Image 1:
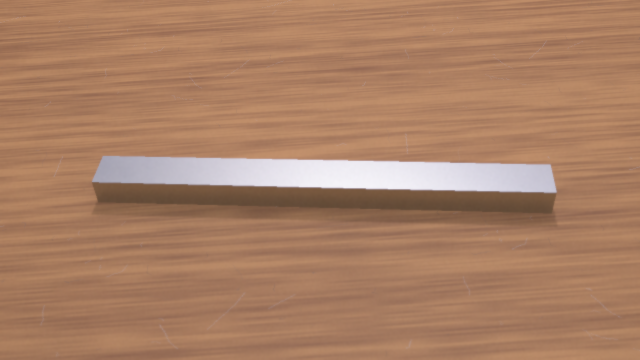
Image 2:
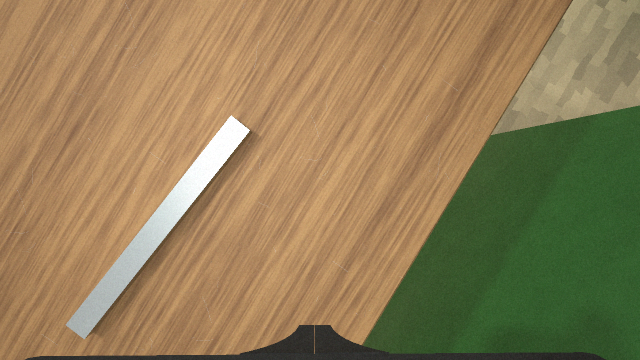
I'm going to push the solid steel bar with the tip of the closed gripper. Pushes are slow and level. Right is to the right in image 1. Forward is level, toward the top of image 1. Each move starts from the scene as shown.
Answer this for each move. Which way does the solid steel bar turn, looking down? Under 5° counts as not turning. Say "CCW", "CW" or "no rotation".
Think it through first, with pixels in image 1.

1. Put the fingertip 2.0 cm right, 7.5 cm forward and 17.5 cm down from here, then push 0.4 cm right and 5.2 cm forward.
Center of mass: (320, 183)
Path: (509, 237) to (498, 161)
Looking along the push, its line passes 8.8 cm right of the center of mass.
Pushing on the right turns it counterclockwise.
Answer: CCW

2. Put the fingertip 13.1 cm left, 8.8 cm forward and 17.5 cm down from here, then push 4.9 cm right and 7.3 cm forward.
Center of mass: (320, 183)
Path: (178, 226) to (286, 126)
Looking along the push, its line passes 4.2 cm left of the center of mass.
Pushing on the left turns it clockwise.
Answer: CW

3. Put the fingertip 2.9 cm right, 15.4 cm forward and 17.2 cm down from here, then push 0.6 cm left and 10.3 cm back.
Center of mass: (320, 183)
Path: (498, 124) to (526, 273)
Looking along the push, its line passes 9.1 cm left of the center of mass.
Pushing on the left turns it clockwise.
Answer: CW

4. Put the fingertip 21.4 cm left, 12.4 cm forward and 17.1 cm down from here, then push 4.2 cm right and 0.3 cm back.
Center of mass: (320, 183)
Path: (23, 173) to (105, 175)
The line of the push goes through the center of mass.
That leaves almost no lever to turn it.
Answer: no rotation

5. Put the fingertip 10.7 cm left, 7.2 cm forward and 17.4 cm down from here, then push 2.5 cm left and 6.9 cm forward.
Center of mass: (320, 183)
Path: (227, 247) to (190, 150)
Looking along the push, its line passes 5.4 cm left of the center of mass.
Pushing on the left turns it clockwise.
Answer: CW

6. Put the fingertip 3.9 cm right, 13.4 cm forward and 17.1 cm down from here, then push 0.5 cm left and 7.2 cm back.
Center of mass: (320, 183)
Path: (526, 146) to (546, 251)
Looking along the push, its line passes 10.2 cm left of the center of mass.
Pushing on the left turns it clockwise.
Answer: CW
